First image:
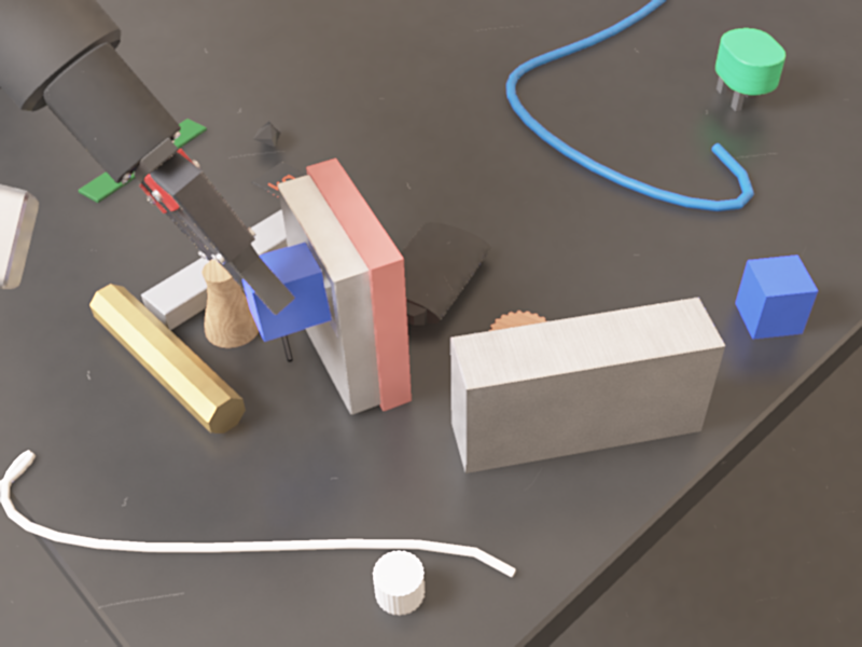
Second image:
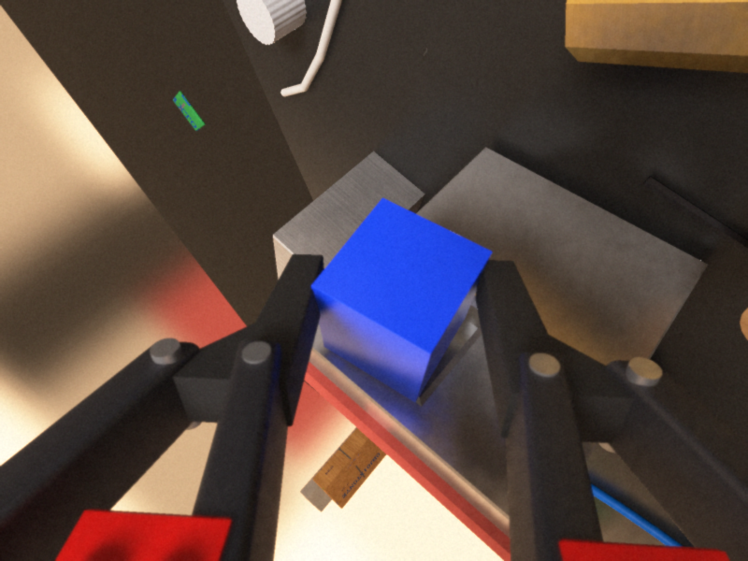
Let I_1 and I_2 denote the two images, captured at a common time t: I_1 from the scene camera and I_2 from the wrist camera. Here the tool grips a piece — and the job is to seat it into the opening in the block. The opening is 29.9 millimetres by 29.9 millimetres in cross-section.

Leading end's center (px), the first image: (318, 280)
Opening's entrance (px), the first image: (321, 289)
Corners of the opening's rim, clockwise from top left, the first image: (306, 245), (330, 286), (336, 332), (313, 292)
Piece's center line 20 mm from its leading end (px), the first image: (276, 293)
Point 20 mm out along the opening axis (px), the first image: (280, 302)
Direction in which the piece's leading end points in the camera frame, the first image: [0.92, -0.30, 0.24]
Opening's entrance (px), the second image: (411, 318)
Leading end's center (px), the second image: (396, 332)
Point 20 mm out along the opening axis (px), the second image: (413, 280)
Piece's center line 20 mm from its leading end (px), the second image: (400, 295)
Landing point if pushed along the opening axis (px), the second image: (395, 333)
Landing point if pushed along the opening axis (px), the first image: (320, 280)
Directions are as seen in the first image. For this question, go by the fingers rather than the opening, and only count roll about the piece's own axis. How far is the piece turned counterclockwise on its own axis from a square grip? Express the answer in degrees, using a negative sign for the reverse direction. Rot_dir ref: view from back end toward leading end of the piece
-29
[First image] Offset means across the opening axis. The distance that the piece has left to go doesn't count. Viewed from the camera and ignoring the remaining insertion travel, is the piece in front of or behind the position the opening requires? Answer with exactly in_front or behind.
in_front
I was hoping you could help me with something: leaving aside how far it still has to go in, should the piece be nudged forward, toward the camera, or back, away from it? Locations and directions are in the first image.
back
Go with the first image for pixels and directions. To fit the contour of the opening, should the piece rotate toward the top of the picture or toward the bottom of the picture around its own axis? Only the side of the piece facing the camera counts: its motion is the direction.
Down
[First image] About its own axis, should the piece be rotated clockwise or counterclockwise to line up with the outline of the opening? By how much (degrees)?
Clockwise, 9°
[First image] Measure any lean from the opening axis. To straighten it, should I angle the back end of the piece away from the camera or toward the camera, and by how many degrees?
Toward the camera, 3 degrees
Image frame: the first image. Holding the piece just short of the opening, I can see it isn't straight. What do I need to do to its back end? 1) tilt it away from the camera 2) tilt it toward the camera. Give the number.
2
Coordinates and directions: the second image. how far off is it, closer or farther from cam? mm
closer, 4.6 mm
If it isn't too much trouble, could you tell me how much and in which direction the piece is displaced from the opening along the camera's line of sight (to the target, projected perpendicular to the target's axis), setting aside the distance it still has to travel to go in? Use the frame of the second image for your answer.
4.6 mm toward the camera
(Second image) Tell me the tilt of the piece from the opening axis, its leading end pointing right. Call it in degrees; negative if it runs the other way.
-3
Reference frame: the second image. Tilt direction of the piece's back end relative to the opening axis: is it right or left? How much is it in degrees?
Right, 3°
